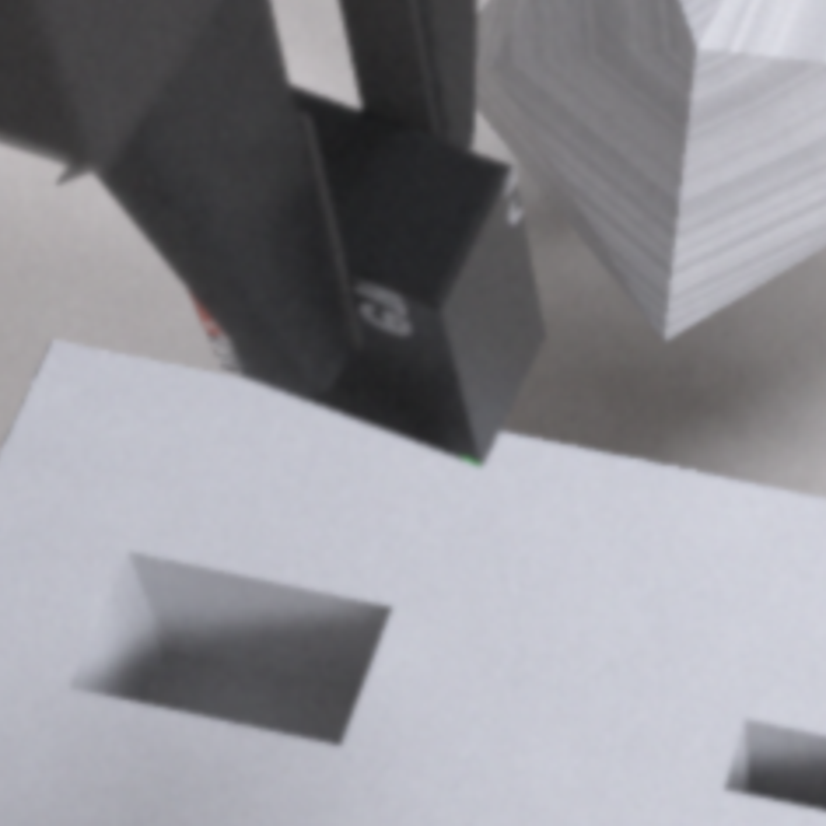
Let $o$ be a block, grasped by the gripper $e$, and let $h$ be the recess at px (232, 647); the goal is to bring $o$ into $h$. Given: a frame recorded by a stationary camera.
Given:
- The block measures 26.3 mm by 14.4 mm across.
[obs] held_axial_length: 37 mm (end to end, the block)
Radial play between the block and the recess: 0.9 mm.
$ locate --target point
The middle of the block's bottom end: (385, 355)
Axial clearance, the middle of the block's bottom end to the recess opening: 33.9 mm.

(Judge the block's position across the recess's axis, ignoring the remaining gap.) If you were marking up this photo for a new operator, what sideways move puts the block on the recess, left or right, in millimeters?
Left, 21.2 mm
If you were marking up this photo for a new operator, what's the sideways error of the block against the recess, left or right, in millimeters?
Right, 21.2 mm
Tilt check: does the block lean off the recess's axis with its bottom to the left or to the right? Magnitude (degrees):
Right, 2.8 degrees
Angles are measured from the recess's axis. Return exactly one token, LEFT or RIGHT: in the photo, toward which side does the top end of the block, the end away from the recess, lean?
LEFT
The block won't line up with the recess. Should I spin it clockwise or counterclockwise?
Spin it 8.0° counterclockwise.
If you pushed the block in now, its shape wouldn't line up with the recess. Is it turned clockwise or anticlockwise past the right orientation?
It's turned clockwise past it.
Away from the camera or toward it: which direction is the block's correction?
Toward the camera.
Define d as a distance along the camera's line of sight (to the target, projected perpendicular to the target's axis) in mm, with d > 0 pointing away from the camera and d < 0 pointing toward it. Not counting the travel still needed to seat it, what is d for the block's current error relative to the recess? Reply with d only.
5.9
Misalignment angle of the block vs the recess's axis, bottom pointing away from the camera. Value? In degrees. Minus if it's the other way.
10.6
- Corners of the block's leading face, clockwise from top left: (295, 253), (535, 343), (479, 461), (234, 368)
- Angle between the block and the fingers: 10.6 degrees
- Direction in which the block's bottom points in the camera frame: [-0.06, 0.38, 0.92]
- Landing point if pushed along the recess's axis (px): (426, 542)
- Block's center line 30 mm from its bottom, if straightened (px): (342, 157)
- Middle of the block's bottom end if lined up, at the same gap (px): (171, 465)
